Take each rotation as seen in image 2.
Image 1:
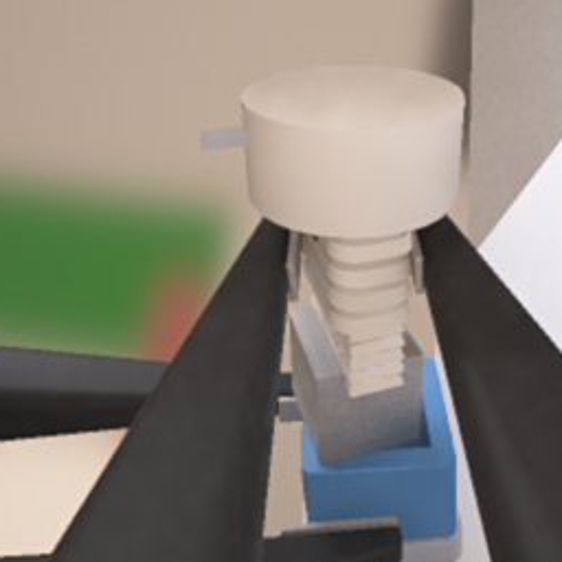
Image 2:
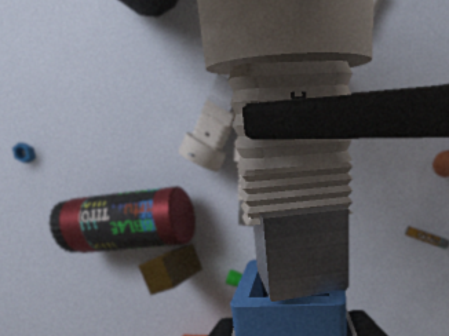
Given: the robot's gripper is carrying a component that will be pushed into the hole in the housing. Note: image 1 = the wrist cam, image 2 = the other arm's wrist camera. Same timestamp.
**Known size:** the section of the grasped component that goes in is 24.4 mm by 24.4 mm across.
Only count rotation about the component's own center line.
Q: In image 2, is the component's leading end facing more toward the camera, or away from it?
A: Away
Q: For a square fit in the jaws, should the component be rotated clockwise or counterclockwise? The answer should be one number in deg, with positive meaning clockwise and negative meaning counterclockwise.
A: 17
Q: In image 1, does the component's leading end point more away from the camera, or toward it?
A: Away
